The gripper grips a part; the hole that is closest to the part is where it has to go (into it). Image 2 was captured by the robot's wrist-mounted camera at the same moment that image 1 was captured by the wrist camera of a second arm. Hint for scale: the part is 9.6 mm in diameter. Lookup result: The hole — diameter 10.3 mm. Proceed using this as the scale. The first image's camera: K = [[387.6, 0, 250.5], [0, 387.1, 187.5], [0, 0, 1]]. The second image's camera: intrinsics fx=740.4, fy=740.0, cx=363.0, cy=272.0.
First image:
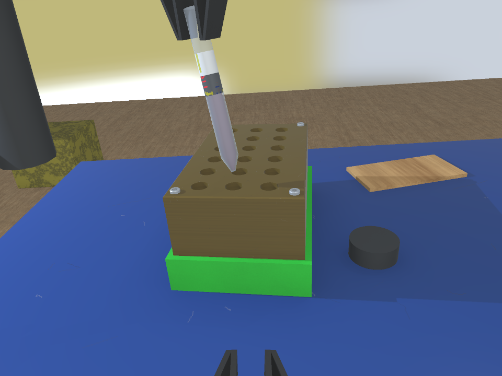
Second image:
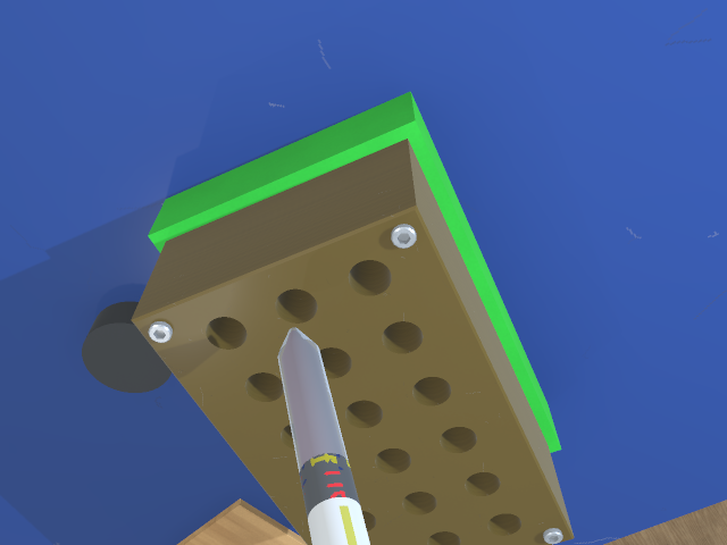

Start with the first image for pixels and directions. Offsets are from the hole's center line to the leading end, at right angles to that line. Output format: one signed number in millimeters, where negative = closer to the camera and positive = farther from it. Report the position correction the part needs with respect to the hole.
-0.7
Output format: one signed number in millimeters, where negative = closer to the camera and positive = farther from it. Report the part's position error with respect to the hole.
0.7
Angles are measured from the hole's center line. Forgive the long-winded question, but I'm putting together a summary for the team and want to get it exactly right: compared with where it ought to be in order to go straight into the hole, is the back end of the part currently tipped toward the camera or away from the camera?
Away
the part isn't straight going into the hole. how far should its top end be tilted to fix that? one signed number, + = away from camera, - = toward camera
-9°
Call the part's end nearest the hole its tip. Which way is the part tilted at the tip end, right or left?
Right
